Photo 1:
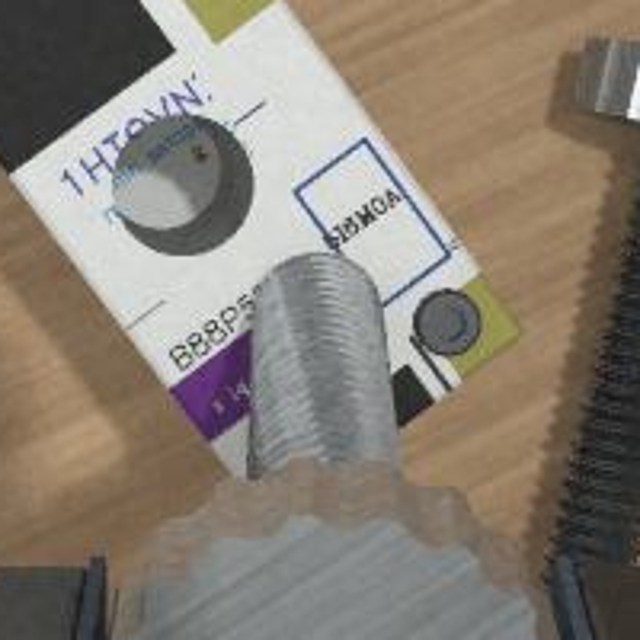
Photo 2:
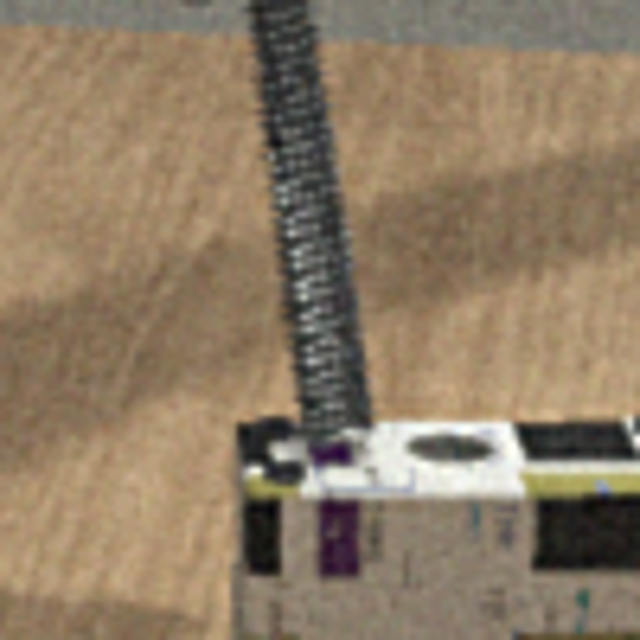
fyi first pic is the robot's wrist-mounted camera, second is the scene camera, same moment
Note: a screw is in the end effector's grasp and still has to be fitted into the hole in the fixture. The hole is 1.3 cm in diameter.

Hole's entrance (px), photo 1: (183, 185)
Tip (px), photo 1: (318, 310)
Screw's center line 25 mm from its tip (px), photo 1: (322, 415)
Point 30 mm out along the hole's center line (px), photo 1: (202, 199)
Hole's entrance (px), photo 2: (449, 448)
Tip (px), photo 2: (339, 436)
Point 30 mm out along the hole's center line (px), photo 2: (458, 244)
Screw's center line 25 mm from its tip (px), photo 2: (314, 260)
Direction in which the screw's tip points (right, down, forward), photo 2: [0.14, 0.96, 0.24]
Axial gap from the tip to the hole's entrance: 3 mm
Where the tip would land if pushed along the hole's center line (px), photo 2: (338, 456)
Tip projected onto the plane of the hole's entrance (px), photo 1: (314, 308)

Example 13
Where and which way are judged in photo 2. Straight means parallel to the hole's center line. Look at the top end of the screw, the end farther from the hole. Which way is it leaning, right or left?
Left

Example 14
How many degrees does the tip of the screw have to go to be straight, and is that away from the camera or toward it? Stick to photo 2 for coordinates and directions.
12°, away from the camera

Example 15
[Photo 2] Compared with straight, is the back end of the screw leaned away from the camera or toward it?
Away from the camera

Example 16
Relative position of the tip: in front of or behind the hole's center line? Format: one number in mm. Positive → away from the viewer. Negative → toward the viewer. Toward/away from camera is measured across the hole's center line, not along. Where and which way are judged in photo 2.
-5

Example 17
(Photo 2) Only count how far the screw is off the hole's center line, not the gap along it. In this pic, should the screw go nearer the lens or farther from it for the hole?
Farther

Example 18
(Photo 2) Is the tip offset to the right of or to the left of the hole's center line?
Left

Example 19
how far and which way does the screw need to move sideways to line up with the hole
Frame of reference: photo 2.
16 mm right

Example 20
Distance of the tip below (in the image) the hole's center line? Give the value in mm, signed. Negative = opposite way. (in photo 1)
+11

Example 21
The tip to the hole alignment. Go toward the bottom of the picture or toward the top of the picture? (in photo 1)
Up
